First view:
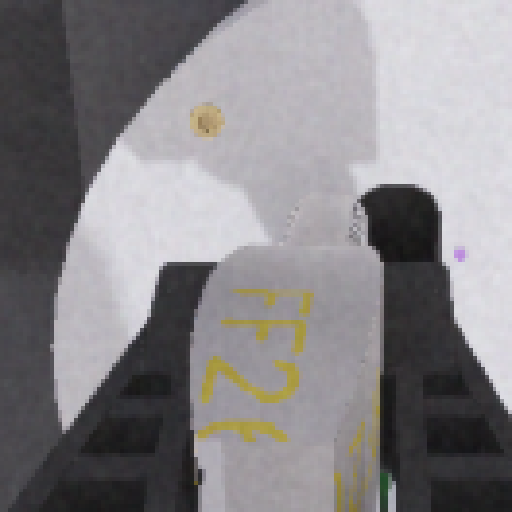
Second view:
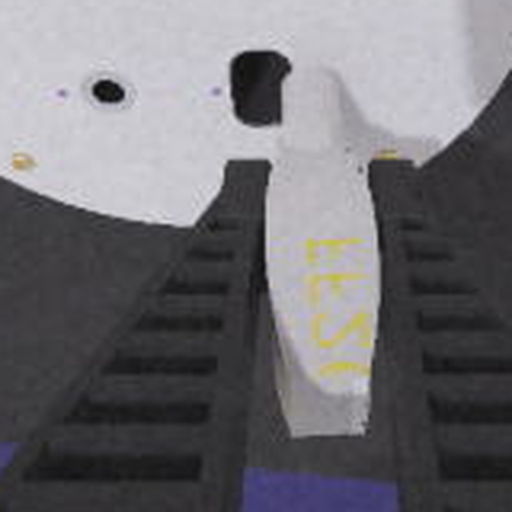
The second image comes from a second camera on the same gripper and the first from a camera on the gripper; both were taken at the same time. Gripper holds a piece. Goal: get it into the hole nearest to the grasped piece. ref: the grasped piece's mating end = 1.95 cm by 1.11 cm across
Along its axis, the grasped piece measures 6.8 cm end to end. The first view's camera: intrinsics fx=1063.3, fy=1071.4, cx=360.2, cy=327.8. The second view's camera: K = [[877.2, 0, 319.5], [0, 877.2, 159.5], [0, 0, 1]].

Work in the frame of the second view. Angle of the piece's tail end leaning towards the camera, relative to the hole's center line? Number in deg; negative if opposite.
0
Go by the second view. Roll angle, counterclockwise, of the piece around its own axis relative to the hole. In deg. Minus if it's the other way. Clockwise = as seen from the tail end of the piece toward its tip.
0
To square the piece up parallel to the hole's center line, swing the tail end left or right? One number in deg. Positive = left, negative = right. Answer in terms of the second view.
2
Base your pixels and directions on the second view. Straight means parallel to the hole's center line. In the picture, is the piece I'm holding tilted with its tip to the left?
Yes
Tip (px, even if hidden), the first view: (329, 256)
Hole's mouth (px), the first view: (396, 254)
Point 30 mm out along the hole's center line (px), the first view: (401, 339)
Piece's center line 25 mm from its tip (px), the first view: (313, 326)
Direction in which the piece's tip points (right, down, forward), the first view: [0.05, -0.40, 0.91]
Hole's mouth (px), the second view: (262, 90)
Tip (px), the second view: (309, 103)
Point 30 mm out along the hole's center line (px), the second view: (256, 199)
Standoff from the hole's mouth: 3.1 mm
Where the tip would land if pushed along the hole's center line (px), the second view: (309, 92)
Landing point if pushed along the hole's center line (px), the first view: (330, 249)
